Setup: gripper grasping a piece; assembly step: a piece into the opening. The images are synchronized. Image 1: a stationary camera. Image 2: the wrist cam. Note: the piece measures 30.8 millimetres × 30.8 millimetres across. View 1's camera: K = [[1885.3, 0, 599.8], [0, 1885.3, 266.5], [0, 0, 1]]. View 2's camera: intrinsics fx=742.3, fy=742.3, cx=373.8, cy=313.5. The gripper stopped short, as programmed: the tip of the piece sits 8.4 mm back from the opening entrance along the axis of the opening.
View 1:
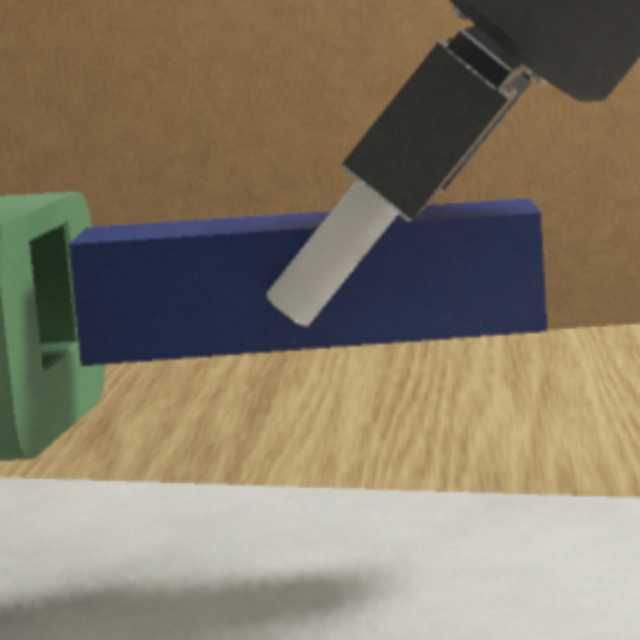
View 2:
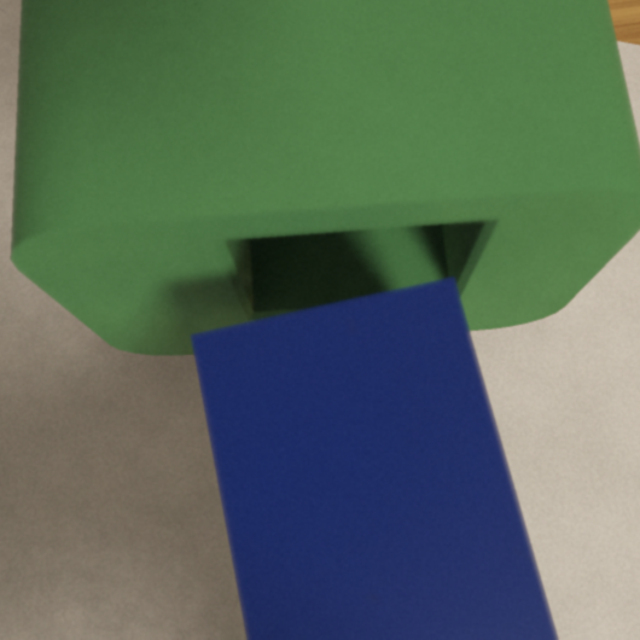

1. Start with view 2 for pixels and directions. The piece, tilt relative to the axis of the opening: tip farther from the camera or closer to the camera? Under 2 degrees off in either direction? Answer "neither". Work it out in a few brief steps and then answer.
If it were straight, the piece would be seen about 75° from end-on
It's seen about 76° from end-on
Its rear end leans 76 - 75 = 1° farther from the camera, so its tip points closer to the camera
Answer: neither

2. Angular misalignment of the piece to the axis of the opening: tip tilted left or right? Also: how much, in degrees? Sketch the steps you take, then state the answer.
Tip at (326, 338)
30 mm back along its center line: (380, 567)
If it were straight, that would be at (346, 573)
The difference has a component of 34.7 px right
At about 8.11 px/mm, that's 34.7 / 8.11 = 4.3 mm
Its rear end leans asin(4.3 / 30) = 8° that way, so its tip points left
Answer: 8 degrees left

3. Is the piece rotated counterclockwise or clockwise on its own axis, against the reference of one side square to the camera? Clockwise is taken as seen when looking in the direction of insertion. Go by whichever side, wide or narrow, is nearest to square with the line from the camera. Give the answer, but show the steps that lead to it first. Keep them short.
Across its tip, its midline runs from (212, 364) to (437, 313)
Square to the camera, that would run from (213, 365) to (437, 312)
So it's rolled about 2° clockwise
Answer: Clockwise

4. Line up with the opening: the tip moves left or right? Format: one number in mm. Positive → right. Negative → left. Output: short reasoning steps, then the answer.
Tip at (326, 338), opening at (355, 277)
Gap along the axis ≈ 8.4 mm
Pushed straight in, it lands at (322, 279)
Its miss has a component of 33.8 px left
Scale that way ≈ 7.26 px/mm
Offset = 33.8 / 7.26 = 4.7 mm
Answer: +4.7

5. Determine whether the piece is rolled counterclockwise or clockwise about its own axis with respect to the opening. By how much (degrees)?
0 degrees

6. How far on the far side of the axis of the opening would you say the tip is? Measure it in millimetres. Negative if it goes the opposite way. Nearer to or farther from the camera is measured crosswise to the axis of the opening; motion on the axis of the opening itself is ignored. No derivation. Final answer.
-0.4
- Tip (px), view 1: (83, 295)
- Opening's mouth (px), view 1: (56, 294)
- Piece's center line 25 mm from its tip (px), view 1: (183, 288)
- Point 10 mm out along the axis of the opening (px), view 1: (94, 292)
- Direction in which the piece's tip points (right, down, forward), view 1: [-0.99, 0.07, -0.12]
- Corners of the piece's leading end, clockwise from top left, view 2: (190, 335), (454, 277), (424, 341), (229, 385)
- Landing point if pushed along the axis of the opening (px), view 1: (50, 296)

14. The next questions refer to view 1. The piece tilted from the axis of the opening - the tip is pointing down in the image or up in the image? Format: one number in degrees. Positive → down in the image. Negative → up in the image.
+1
